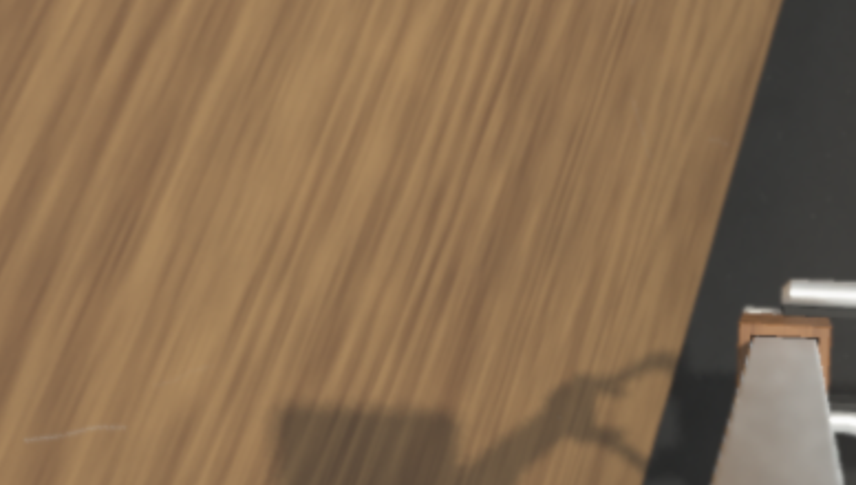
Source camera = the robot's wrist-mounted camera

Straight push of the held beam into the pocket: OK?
Yes. It's lined up and straight, so push it straight in.
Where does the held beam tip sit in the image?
(783, 370)
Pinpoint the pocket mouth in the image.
(783, 370)
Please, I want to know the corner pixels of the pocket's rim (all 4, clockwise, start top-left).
(749, 334), (819, 337), (815, 405), (747, 402)
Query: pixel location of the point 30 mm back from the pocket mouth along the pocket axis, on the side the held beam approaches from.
(781, 396)
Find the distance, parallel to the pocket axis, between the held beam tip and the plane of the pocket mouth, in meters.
Can't tell exactly from nearly end-on: probably 0.0000 to 0.0100 m. A side view would help.
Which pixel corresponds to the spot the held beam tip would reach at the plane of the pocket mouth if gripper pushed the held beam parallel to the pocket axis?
(783, 370)
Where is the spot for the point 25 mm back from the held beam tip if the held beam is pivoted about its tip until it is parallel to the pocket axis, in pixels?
(782, 391)
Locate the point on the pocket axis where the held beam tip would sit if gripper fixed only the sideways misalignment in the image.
(783, 370)
